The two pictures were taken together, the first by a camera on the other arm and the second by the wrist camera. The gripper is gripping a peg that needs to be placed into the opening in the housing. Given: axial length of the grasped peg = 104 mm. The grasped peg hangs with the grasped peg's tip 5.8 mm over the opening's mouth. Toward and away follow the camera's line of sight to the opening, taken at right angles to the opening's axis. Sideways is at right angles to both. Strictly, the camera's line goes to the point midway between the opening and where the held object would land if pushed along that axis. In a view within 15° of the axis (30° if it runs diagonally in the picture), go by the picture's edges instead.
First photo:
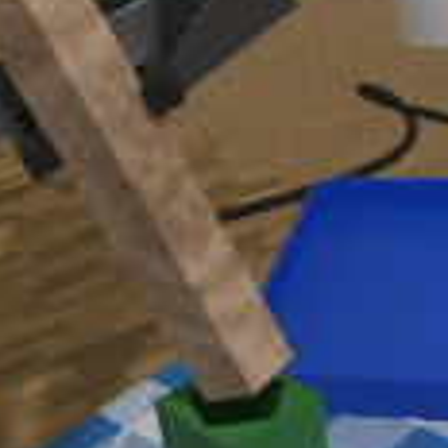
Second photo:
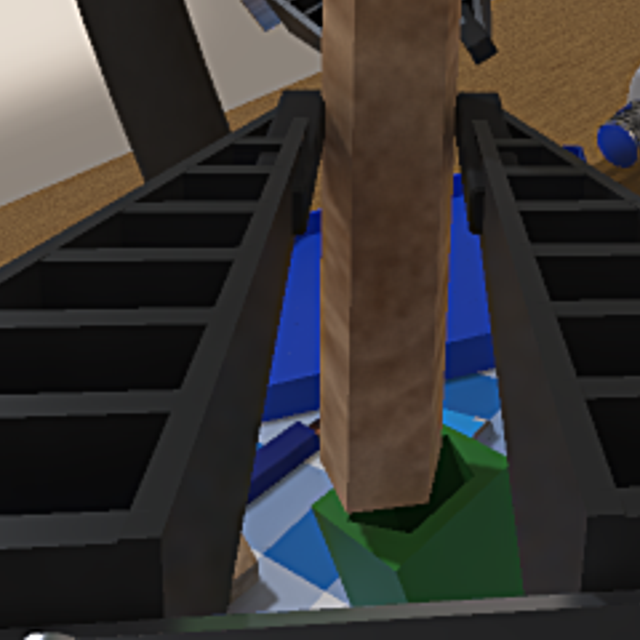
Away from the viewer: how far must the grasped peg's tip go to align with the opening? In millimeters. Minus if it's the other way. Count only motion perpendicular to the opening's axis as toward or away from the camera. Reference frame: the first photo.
-1.1
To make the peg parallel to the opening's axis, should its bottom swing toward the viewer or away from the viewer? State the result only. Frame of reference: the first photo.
away
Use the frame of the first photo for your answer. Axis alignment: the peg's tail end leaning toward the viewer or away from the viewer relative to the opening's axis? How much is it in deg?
away, 6°
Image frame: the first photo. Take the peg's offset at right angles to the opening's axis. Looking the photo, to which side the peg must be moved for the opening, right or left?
Left
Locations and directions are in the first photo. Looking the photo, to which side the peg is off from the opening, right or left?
Right
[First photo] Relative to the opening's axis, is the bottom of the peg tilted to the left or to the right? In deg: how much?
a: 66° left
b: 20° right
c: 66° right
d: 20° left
b
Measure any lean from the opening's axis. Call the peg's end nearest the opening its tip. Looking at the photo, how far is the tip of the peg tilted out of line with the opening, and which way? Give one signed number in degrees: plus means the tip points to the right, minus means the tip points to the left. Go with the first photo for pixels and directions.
20°
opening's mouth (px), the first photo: (236, 397)
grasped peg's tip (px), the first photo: (248, 372)
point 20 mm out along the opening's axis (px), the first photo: (225, 324)
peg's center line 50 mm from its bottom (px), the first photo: (142, 188)
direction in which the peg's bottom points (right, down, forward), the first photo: [0.47, 0.76, 0.45]
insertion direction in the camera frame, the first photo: [0.14, 0.80, 0.58]
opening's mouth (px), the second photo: (410, 483)
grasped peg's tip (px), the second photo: (383, 467)
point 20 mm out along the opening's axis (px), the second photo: (376, 390)
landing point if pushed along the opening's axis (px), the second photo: (393, 493)
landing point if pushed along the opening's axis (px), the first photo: (251, 393)
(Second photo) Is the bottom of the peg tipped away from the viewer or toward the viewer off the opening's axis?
away
